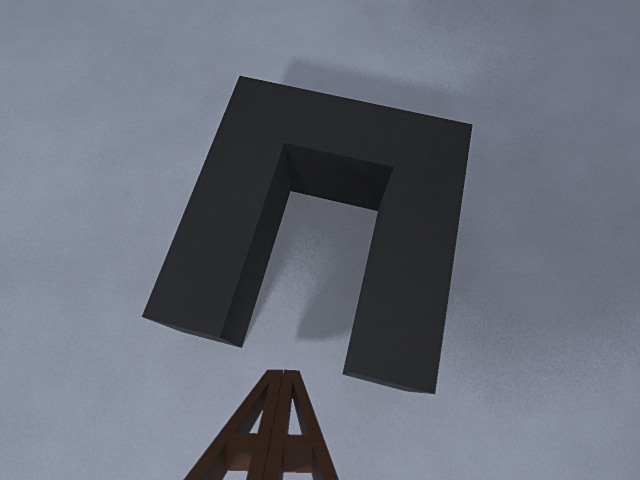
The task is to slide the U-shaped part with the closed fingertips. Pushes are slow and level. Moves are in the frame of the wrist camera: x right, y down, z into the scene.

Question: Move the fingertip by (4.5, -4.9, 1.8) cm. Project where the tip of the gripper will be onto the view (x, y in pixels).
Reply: (427, 209)

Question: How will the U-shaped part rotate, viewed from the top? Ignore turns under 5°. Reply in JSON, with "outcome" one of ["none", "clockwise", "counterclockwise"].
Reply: {"outcome": "counterclockwise"}
